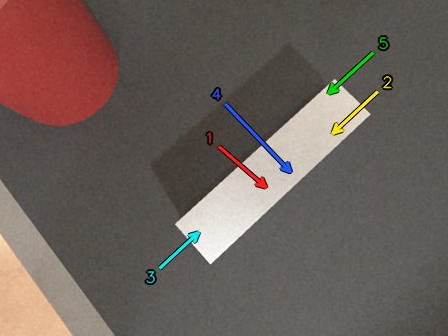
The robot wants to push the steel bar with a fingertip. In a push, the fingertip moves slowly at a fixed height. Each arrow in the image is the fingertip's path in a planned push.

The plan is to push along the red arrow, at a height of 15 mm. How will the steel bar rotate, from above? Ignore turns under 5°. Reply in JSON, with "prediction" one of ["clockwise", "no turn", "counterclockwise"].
{"prediction": "counterclockwise"}
